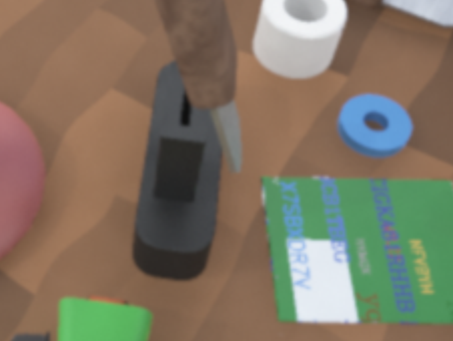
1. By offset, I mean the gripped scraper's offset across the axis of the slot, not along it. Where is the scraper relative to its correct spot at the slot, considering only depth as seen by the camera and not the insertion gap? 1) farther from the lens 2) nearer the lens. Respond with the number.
2
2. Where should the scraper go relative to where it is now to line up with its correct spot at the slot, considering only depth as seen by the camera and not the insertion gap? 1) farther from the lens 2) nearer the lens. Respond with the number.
1
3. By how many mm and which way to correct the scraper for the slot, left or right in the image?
20.3 mm left
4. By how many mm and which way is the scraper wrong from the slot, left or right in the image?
20.3 mm right
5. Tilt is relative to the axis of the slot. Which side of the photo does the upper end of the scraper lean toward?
The left.
